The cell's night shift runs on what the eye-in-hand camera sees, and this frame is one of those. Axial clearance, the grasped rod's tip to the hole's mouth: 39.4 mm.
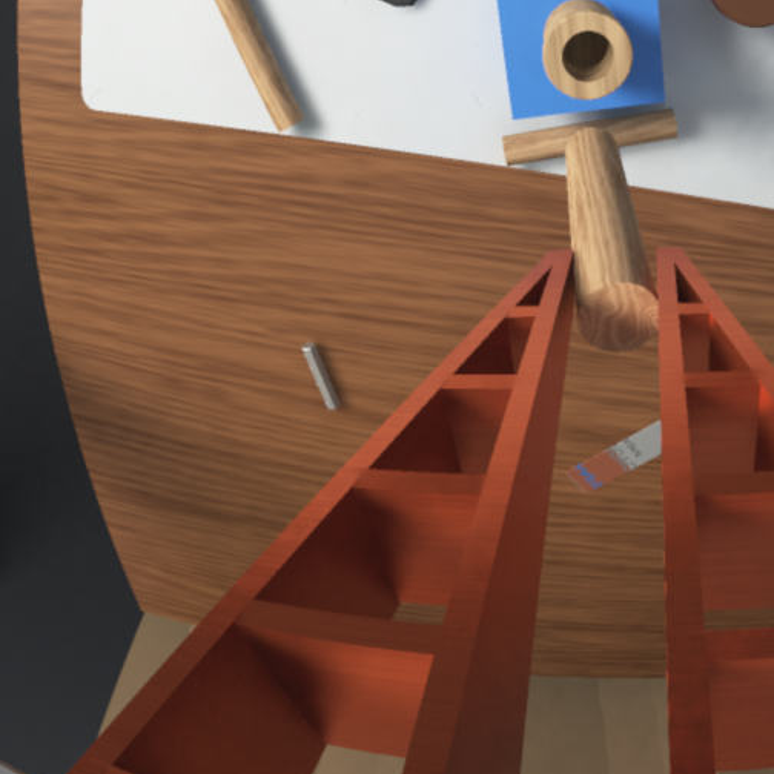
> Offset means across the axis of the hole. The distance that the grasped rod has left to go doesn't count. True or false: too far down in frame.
True
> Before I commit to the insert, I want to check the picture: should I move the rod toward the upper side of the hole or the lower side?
Move it toward the upper side in the picture.
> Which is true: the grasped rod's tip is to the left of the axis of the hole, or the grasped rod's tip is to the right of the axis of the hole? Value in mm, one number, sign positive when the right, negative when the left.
-1.7
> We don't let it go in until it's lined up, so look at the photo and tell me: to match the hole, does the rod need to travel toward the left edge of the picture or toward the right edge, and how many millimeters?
Toward the right edge, 1.7 mm
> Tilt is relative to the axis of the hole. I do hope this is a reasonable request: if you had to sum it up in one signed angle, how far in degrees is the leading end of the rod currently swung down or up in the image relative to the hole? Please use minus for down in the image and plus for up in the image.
+3°
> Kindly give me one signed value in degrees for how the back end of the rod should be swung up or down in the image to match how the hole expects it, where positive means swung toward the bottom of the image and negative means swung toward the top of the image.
-3°
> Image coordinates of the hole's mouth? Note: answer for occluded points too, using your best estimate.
(588, 56)
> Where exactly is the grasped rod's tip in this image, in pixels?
(591, 152)
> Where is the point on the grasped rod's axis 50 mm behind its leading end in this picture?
(607, 244)
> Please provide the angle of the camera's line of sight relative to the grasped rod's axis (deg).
21°
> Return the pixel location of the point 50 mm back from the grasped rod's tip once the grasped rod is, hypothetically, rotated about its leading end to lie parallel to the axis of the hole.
(608, 232)
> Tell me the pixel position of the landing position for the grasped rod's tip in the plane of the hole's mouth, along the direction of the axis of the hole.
(584, 113)
